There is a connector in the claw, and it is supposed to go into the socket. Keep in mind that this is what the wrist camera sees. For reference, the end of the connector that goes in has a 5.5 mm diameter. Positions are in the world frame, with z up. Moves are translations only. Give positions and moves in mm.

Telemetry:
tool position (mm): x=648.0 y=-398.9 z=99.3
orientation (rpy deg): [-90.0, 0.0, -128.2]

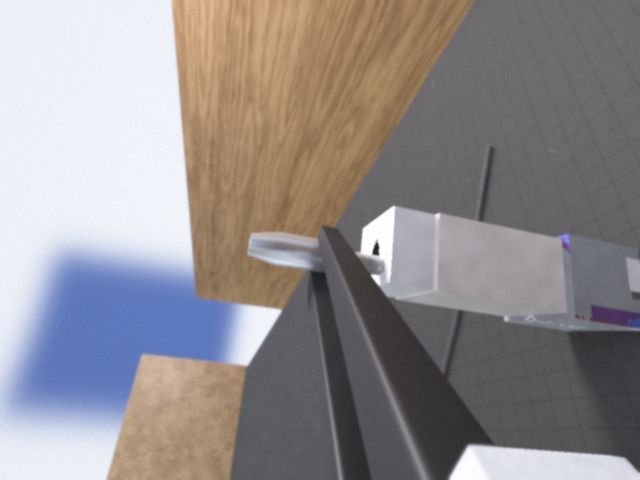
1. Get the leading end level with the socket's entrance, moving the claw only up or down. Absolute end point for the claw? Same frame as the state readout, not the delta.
x=648.0 y=-398.9 z=99.2
